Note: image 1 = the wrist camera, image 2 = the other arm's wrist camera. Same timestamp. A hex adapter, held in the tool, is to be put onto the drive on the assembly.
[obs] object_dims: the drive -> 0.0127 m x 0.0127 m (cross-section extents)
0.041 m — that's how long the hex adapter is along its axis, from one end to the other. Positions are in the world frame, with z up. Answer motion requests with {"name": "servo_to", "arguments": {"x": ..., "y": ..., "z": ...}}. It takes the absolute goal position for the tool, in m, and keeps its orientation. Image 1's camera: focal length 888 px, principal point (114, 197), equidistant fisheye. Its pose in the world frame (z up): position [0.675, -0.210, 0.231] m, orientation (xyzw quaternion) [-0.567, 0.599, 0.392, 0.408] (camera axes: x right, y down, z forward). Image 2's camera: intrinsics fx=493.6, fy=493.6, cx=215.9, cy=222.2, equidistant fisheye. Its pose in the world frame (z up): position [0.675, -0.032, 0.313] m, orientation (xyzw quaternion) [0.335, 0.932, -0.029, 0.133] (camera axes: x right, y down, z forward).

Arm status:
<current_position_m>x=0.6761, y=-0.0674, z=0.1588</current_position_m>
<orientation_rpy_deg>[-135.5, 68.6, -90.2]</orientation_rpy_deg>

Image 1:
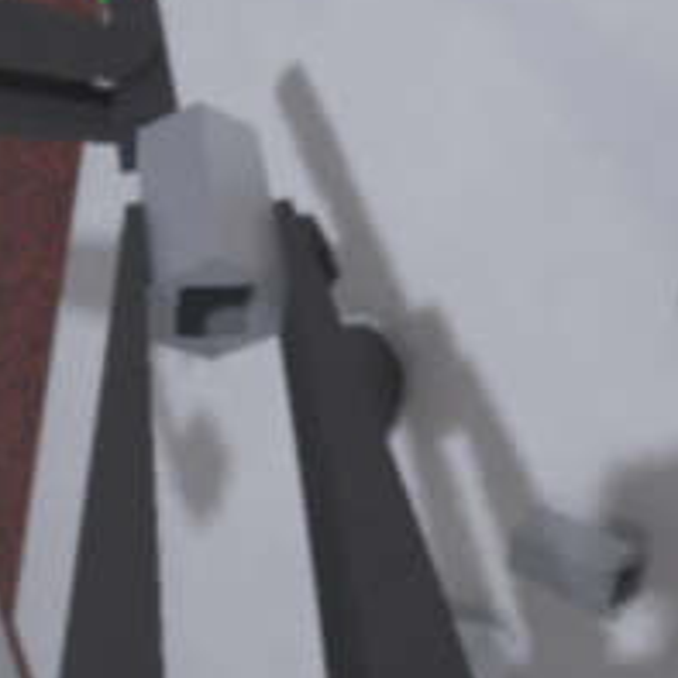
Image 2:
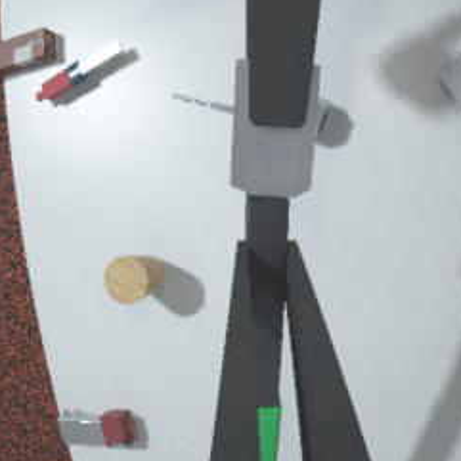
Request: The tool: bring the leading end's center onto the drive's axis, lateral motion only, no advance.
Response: {"name": "servo_to", "arguments": {"x": 0.6773, "y": -0.0654, "z": 0.1679}}
